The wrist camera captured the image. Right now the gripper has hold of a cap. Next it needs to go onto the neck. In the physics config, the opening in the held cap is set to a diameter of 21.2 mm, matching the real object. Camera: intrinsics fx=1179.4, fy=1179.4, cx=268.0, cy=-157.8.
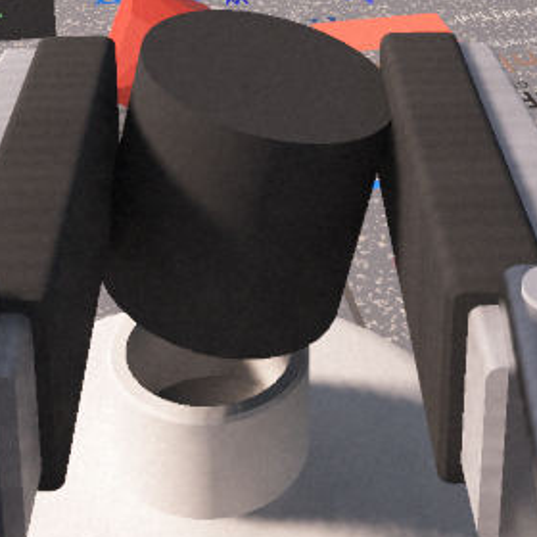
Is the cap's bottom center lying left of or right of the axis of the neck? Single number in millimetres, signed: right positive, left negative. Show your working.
Bottom at (218, 272), neck at (208, 345)
Gap along the axis ≈ 8.5 mm
Pushed straight on, it lands at (220, 344)
Its miss has a component of 11.4 px right
Scale that way ≈ 9.97 px/mm
Offset = 11.4 / 9.97 = 1.1 mm
=> 1.1
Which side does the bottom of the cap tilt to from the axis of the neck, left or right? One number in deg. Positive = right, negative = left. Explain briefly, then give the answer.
Bottom at (218, 272)
20 mm back along its center line: (263, 94)
If it were straight, that would be at (215, 88)
The difference has a component of 47.5 px right
At about 10.65 px/mm, that's 47.5 / 10.65 = 4.5 mm
Its top leans asin(4.5 / 20) = 13° that way, so its bottom points left
=> -13
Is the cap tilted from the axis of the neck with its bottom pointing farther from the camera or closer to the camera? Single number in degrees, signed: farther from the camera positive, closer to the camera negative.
1
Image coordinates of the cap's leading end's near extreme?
(220, 360)
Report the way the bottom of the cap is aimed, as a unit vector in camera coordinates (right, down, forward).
[-0.22, 0.94, 0.28]
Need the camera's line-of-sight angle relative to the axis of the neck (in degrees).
51°
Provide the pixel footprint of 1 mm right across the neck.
10.0
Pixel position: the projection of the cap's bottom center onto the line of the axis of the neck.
(207, 273)
